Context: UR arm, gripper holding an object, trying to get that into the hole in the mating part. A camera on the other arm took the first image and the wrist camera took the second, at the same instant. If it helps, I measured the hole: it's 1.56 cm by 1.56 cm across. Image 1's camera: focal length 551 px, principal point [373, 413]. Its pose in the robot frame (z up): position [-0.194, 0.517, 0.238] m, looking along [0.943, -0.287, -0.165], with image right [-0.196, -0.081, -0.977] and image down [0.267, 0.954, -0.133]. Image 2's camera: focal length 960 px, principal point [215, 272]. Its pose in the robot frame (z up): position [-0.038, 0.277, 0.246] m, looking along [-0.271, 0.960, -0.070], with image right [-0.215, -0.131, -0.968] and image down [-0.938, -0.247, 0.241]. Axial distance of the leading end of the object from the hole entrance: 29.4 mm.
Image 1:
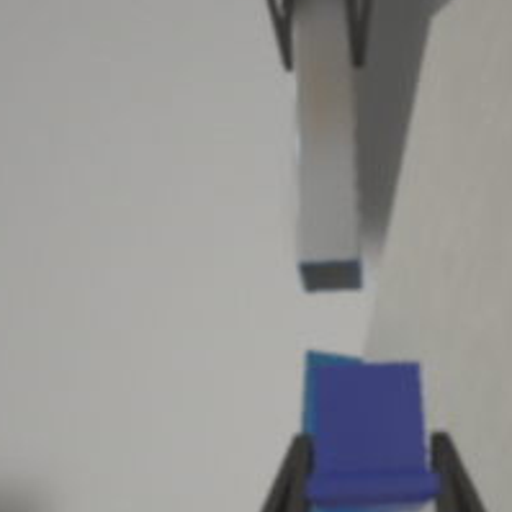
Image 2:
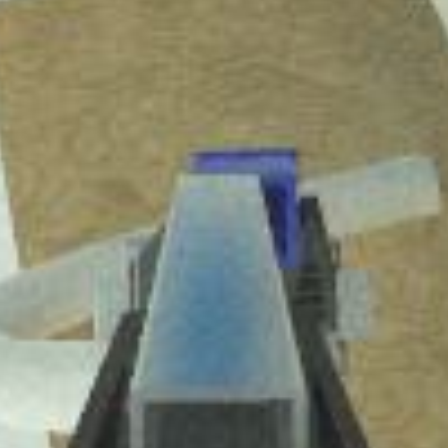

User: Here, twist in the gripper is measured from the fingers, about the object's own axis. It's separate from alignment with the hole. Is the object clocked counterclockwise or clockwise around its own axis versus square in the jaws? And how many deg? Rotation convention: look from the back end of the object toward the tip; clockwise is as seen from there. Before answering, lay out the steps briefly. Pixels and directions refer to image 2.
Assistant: Across its tip, its midline runs from [177, 215] to [258, 215]
Square in the fingers, that would run from [177, 215] to [258, 215]
So it's rolled about 0°
Final answer: 0 degrees

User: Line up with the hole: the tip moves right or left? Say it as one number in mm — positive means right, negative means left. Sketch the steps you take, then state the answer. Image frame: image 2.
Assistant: Tip at [217, 215], hole at [250, 222]
Gap along the axis ≈ 29.4 mm
Pushed straight in, it lands at [217, 184]
Its miss has a component of 32.8 px left
Scale that way ≈ 4.68 px/mm
Offset = 32.8 / 4.68 = 7.0 mm
Final answer: 7.0

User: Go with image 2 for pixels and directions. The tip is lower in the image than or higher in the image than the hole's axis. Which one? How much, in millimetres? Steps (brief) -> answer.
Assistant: Tip at [217, 215], hole at [250, 222]
Gap along the axis ≈ 29.4 mm
Pushed straight in, it lands at [217, 184]
Its miss has a component of 38.2 px up in the image
Scale that way ≈ 4.58 px/mm
Offset = 38.2 / 4.58 = 8.3 mm
Final answer: Higher, 8.3 mm

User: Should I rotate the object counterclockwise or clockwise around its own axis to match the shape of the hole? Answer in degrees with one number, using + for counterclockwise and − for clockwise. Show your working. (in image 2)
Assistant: Across its tip, its midline runs from [177, 215] to [258, 215]
Matched to the hole, that would run from [177, 216] to [258, 213]
So it's rolled about 2° clockwise
Final answer: 2
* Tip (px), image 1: [331, 276]
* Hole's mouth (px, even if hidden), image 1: [365, 379]
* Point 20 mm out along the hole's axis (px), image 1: [361, 294]
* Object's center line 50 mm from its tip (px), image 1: [325, 107]
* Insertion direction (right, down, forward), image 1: [0.05, 0.96, -0.26]
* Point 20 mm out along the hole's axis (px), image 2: [253, 246]
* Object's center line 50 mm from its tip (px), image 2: [218, 298]
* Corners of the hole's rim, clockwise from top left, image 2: [212, 188], [286, 185], [287, 256], [215, 259]
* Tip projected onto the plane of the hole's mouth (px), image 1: [335, 393]
